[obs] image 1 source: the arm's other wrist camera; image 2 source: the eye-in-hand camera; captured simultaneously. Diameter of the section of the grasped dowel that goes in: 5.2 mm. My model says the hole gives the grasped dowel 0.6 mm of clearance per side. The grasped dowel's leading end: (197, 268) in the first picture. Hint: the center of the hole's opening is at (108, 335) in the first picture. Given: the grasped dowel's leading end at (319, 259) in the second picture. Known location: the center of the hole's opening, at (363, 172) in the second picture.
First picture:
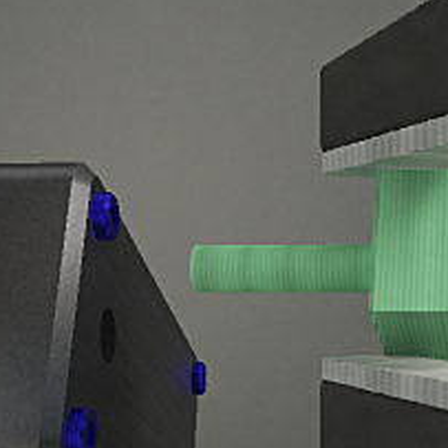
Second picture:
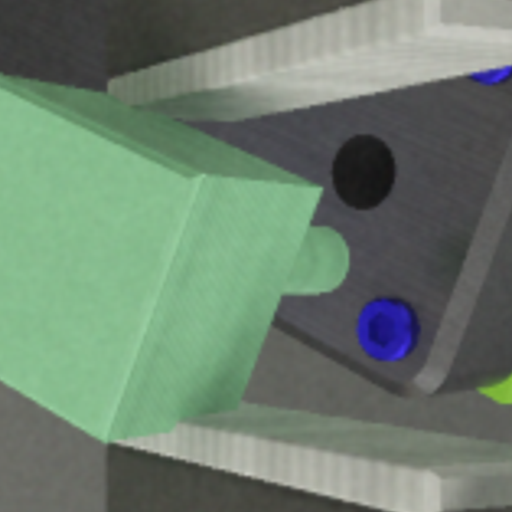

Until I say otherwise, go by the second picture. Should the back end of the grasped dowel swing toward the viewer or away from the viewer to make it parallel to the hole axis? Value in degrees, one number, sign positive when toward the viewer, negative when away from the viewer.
-8
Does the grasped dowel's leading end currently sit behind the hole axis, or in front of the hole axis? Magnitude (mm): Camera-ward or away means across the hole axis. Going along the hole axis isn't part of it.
3.0 mm in front
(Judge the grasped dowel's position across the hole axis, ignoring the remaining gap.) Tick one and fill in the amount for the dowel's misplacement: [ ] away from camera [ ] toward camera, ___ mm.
Toward camera, 3.0 mm
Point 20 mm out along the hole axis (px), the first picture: (287, 332)
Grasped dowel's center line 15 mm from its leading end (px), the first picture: (332, 268)
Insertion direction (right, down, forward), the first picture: [-1.00, 0.02, 0.00]
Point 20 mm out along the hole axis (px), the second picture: (216, 162)
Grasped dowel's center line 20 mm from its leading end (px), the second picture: (183, 256)
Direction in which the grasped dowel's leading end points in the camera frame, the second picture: [0.51, 0.00, 0.86]
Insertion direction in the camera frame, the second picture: [0.62, -0.02, 0.78]
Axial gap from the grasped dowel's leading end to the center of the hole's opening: 10.5 mm
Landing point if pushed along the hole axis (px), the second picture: (390, 258)
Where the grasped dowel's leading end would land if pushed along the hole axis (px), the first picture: (100, 270)
